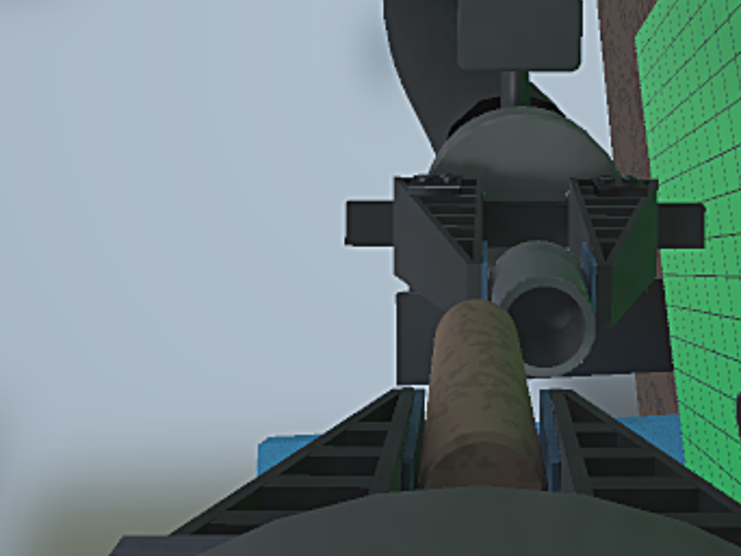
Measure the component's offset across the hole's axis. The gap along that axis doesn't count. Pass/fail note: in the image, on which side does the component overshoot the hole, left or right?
Left

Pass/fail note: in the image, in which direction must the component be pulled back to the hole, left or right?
Right

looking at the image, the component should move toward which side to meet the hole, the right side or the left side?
the right side

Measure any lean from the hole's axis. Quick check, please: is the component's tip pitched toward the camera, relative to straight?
No

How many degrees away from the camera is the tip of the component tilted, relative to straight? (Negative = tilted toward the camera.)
4.0°

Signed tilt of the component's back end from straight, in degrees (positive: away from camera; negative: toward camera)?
-4.0°

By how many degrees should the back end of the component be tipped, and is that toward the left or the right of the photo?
2.0°, toward the left.

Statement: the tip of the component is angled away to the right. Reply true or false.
false

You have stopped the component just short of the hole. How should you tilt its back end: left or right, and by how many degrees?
Left, 2.0°
